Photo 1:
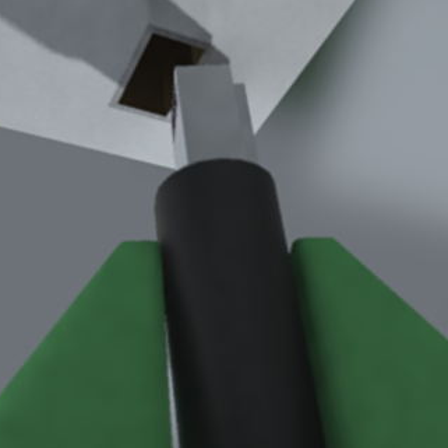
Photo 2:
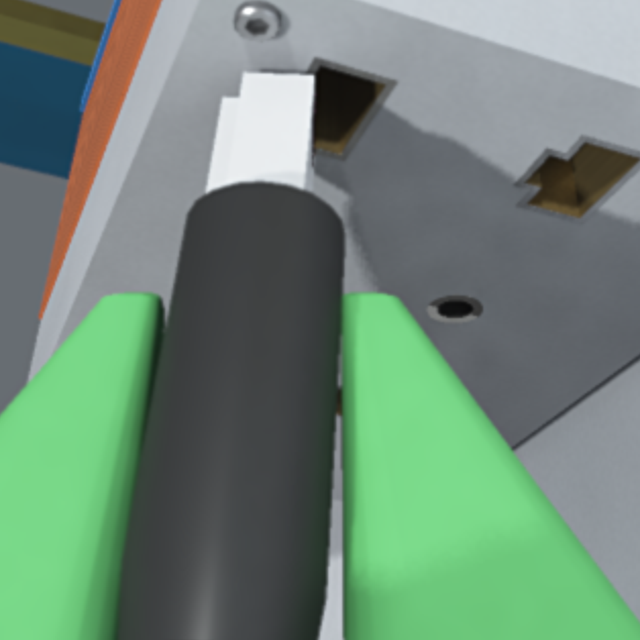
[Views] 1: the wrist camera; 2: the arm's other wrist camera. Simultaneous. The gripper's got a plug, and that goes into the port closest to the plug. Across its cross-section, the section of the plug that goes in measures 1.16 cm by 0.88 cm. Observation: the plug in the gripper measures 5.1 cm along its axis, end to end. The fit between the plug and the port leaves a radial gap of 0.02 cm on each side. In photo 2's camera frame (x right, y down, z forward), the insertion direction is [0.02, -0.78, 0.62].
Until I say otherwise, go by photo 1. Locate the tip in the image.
(198, 97)
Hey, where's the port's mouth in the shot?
(159, 77)
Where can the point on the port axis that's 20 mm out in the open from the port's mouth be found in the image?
(171, 204)
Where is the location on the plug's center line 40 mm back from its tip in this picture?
(243, 403)
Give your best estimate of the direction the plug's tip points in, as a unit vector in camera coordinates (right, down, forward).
[-0.10, -0.89, 0.44]
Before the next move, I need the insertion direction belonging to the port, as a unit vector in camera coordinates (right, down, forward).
[-0.07, -0.86, 0.51]
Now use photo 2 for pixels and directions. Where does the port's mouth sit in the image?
(330, 111)
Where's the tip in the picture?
(281, 116)
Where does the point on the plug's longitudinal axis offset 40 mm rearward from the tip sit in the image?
(234, 510)
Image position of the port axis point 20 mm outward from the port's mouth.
(325, 284)
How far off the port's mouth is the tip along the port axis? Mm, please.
2.0 mm
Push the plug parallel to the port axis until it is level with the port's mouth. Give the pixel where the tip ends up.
(282, 100)
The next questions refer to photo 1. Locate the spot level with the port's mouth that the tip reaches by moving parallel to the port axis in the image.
(197, 86)
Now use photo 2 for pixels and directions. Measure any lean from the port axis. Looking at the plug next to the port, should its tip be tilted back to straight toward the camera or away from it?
Its tip should be tilted back toward the camera.
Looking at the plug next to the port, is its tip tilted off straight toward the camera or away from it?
Its tip is tilted off away from the camera.
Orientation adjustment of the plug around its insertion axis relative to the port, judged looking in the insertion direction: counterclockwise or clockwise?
clockwise
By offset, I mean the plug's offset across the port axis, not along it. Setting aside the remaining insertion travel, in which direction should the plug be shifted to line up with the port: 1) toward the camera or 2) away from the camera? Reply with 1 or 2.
2
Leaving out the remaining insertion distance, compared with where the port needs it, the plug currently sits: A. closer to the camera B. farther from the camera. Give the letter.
A
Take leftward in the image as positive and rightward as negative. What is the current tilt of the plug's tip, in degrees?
-2°
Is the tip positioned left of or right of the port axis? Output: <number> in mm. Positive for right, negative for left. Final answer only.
-4.9
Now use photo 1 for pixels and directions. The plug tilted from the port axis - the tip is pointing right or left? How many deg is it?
left, 1°
